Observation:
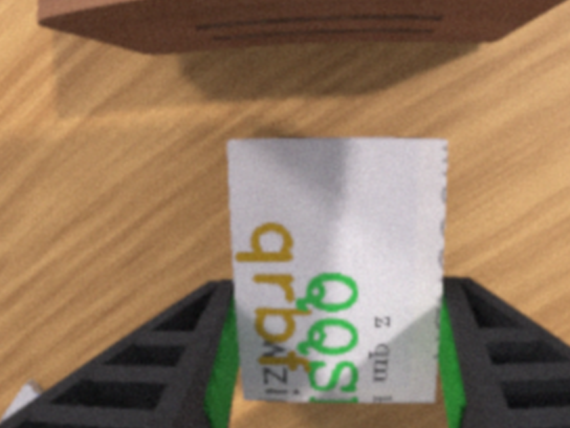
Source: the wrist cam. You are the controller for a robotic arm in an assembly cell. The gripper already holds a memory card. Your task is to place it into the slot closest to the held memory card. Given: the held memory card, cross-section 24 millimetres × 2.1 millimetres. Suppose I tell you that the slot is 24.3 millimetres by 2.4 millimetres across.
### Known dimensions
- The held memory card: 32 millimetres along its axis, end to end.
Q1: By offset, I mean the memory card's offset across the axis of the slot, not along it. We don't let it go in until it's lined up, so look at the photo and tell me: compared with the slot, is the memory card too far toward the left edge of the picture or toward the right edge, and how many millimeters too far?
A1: Toward the right edge, 1 mm
